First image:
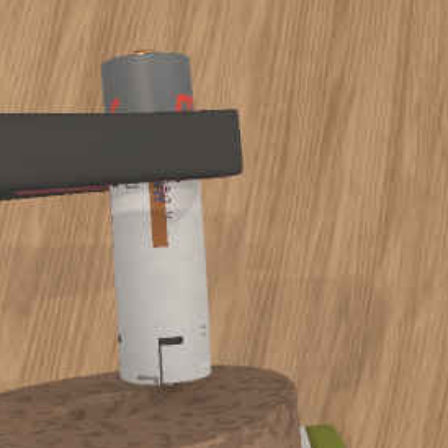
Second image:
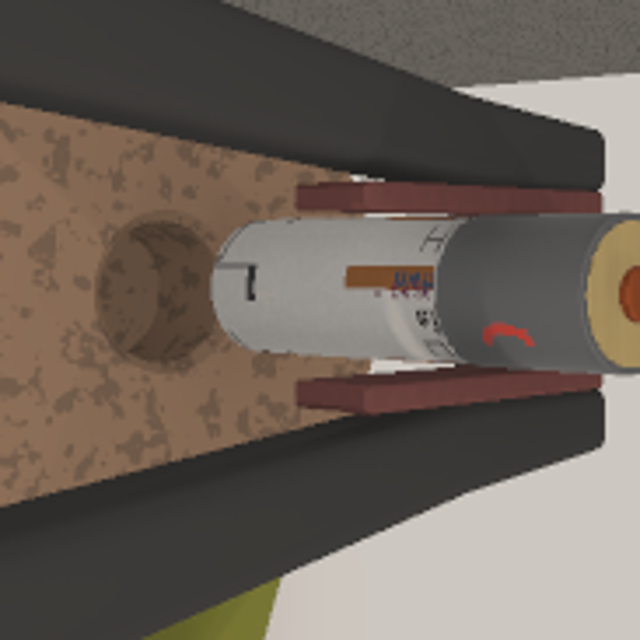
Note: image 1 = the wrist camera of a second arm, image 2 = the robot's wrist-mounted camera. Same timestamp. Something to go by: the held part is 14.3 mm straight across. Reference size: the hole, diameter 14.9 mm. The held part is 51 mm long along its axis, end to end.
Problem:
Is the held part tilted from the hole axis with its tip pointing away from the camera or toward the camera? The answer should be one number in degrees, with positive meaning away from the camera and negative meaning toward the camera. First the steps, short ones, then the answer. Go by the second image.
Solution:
If it were straight, the held part would be seen about 35° from end-on
It's seen about 39° from end-on
Its tail end leans 39 - 35 = 4° away from the camera, so its tip points toward the camera
Answer: -4

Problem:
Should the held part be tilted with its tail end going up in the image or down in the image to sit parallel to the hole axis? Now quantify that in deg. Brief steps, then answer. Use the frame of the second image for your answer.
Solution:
Tip at [262, 285]
30 mm back along its center line: [465, 290]
If it were straight, that would be at [450, 285]
The difference has a component of 5.3 px down in the image
At about 10.52 px/mm, that's 5.3 / 10.52 = 0.5 mm
Its tail end leans asin(0.5 / 30) = 1° that way, so its tip points up in the image
Answer: 1° up

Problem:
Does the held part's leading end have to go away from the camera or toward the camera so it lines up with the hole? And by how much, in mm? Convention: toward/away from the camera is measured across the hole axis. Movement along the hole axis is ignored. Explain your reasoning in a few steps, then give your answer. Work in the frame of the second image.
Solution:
The second image: tip at [262, 285], hole at [168, 291]
The first image: tip at [166, 376], hole at [107, 404]
Let g be the gap along the axis, d the offset away from the second image's camera, and s the offset downward in the second image
s ≈ -0.6 mm
In the second image it looks 9.9 mm out along the axis: 0.53 g + 0.85 d = 9.9
In the first image it looks 3.2 mm out along the axis: 0.97 g + 0.02 d - 0.23 s = 3.2
Solving: g = 3.0 mm, d = 9.8 mm
Answer: 9.8 mm toward

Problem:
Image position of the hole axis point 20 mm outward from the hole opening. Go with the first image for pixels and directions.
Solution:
[90, 279]

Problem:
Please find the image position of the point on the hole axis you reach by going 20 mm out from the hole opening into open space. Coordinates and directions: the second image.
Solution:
[283, 291]

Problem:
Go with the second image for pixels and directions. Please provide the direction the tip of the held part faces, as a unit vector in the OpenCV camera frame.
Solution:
[-0.77, 0.00, 0.64]

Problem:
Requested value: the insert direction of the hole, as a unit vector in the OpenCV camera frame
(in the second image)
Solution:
[-0.73, 0.02, 0.69]

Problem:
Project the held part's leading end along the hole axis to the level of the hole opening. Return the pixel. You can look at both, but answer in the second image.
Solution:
[247, 285]

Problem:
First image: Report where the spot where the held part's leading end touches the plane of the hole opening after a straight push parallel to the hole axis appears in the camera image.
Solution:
[168, 393]

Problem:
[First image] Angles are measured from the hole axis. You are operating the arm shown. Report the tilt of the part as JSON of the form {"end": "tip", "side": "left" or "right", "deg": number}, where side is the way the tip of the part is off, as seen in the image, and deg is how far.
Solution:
{"end": "tip", "side": "left", "deg": 4}

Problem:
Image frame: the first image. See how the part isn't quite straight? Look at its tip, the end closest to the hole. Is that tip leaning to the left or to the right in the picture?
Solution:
Left
